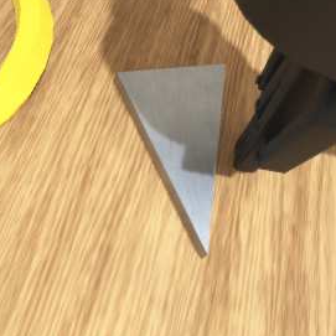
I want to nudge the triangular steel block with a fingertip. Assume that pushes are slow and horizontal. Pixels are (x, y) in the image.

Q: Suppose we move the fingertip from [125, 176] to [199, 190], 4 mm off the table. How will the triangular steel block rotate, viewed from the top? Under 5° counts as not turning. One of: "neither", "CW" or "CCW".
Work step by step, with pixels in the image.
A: In the image, it goes mostly right.
The center of mass is at [179, 125].
The push's line passes below the center of mass.
Pushing right, below the center of mass, turns it counterclockwise.
Answer: CCW
